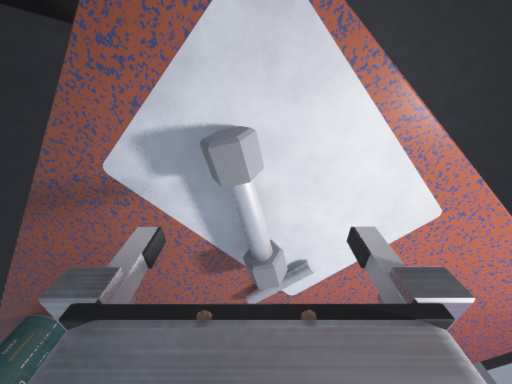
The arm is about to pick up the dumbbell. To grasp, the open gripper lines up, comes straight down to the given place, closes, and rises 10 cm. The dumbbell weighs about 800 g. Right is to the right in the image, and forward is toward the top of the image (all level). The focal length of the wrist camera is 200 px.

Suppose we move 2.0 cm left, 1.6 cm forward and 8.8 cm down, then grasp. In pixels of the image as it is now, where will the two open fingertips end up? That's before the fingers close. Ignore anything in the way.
(176, 154) and (291, 154)

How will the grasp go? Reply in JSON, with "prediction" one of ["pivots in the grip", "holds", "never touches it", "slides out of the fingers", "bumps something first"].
{"prediction": "pivots in the grip"}

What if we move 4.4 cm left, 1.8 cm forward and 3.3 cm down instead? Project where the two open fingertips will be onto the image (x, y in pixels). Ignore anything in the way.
(112, 180) and (269, 180)

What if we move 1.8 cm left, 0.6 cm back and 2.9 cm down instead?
(157, 212) and (304, 211)

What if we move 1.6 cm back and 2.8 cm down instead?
(184, 223) and (327, 223)

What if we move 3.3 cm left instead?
(107, 233) and (291, 233)

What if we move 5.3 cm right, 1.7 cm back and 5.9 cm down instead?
(256, 201) and (377, 201)

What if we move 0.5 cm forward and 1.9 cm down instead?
(174, 208) and (338, 207)

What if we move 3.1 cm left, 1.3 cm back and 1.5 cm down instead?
(131, 232) and (288, 232)

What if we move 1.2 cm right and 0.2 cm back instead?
(186, 236) and (368, 236)
